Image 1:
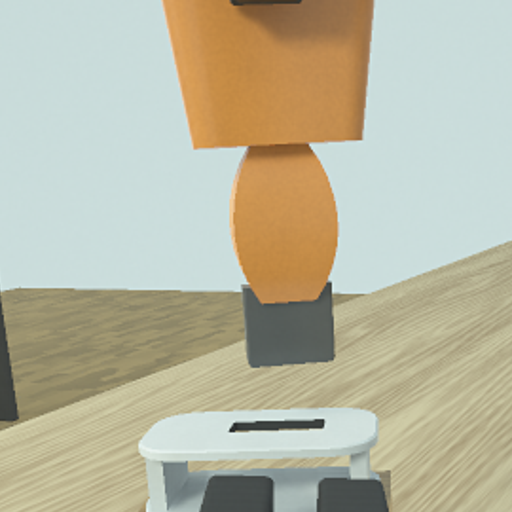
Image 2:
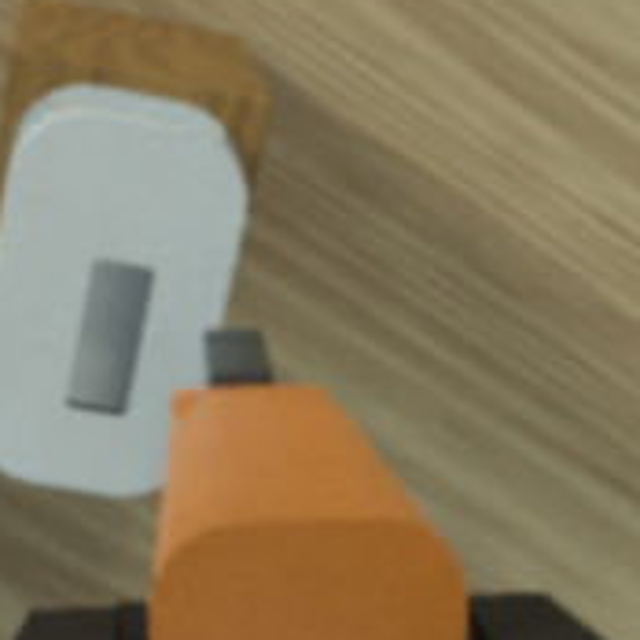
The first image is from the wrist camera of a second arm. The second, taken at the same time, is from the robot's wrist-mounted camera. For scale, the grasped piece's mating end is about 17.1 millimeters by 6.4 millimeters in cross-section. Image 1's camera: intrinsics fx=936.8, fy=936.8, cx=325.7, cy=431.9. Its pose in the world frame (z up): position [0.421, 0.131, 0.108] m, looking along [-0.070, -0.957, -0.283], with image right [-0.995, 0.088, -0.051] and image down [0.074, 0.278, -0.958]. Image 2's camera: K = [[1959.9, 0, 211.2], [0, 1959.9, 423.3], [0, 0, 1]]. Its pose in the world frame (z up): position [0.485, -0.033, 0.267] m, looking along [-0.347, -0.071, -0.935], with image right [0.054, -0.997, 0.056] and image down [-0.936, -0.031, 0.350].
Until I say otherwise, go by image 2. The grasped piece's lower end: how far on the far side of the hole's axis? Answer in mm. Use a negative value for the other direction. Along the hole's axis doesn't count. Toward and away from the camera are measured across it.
5.7
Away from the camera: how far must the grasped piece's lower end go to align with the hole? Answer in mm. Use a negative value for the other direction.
-5.7
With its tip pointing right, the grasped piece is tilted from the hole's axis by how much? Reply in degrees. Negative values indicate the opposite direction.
0
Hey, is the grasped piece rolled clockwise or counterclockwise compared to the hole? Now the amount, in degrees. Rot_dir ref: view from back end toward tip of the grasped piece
12 degrees counterclockwise
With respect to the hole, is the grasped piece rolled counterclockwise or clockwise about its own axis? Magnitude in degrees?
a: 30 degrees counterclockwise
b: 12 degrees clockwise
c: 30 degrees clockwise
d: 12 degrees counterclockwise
d
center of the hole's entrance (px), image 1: [277, 425]
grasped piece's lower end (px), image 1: [290, 361]
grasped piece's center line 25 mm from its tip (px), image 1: [282, 232]
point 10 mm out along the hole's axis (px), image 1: [273, 373]
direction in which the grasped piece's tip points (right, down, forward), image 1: [0.05, 0.96, 0.28]
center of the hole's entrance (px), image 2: [109, 338]
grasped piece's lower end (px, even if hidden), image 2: [232, 402]
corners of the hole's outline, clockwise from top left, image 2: [93, 257], [155, 268], [125, 417], [64, 406]
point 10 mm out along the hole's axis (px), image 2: [110, 367]
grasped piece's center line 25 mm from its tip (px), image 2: [250, 490]
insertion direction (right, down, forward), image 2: [-0.06, -0.35, 0.94]
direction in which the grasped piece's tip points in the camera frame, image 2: [-0.06, -0.35, 0.94]
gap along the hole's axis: 9.2 mm
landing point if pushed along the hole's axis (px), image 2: [227, 374]
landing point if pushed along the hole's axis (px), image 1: [293, 406]
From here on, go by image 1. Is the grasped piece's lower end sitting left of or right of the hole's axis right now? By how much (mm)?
3.4 mm right
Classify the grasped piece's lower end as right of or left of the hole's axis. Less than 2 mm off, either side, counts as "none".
right
